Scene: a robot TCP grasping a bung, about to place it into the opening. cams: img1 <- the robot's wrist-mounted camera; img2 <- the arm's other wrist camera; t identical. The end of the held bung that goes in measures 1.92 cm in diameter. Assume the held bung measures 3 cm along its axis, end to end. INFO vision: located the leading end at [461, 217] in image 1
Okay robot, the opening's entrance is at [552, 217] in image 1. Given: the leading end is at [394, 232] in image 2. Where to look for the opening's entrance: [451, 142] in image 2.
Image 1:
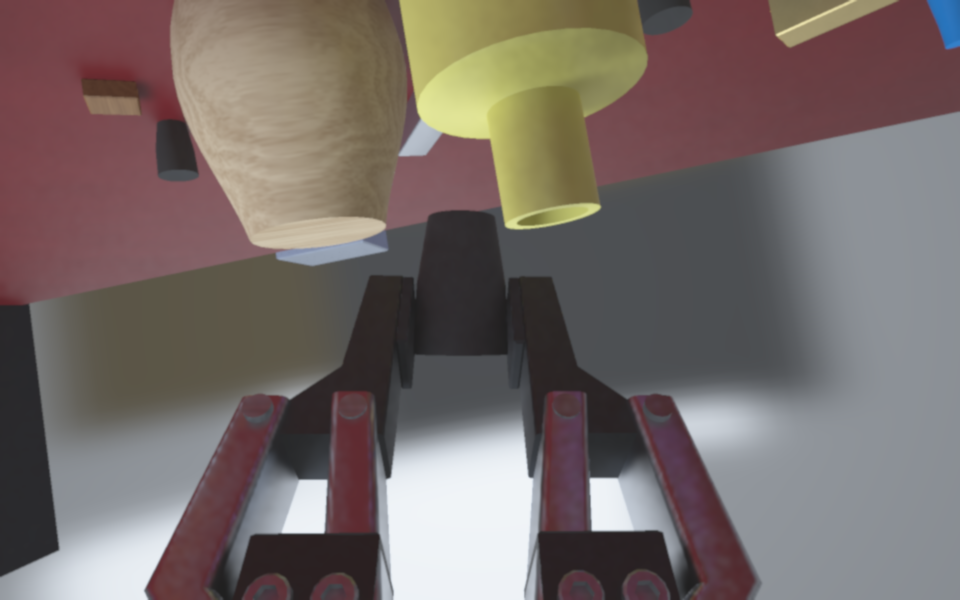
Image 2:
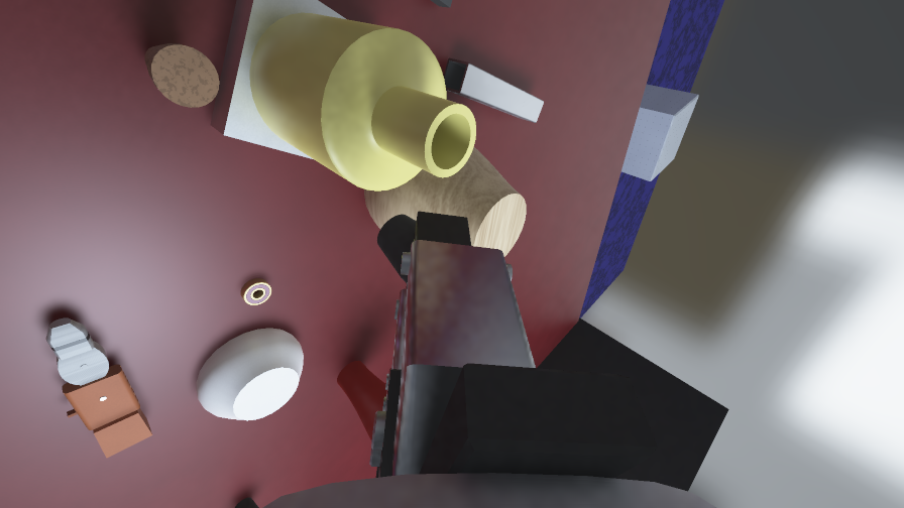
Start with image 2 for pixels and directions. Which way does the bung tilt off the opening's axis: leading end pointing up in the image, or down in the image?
Up
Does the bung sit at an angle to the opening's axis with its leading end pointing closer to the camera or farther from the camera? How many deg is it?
Closer, 5.5°
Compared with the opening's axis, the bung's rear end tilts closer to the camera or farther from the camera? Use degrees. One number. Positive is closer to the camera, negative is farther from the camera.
-5.5
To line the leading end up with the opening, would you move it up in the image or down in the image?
Up
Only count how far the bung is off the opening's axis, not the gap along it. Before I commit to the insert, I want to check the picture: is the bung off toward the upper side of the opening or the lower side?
It's off toward the lower side in the picture.
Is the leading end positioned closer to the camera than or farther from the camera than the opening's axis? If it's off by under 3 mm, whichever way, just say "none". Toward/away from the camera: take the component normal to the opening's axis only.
Closer
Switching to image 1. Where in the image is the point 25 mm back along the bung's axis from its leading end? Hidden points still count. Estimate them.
[460, 332]
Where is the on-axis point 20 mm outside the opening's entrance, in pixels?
[565, 289]
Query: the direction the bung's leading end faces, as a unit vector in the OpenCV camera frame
[0.00, -1.00, 0.07]
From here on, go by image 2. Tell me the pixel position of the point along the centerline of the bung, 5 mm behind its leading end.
[403, 240]
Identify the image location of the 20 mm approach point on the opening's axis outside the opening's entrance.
[495, 160]
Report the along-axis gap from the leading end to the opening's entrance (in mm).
2.2 mm
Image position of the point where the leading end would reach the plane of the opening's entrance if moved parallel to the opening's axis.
[390, 229]
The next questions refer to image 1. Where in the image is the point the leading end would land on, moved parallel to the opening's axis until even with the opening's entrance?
[459, 207]
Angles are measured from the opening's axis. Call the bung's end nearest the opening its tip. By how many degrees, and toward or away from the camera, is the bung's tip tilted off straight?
1.5 degrees, away from the camera.
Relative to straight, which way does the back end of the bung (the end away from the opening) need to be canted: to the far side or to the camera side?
Far side
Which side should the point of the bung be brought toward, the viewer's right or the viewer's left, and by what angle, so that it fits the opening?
The viewer's left, 9.7°
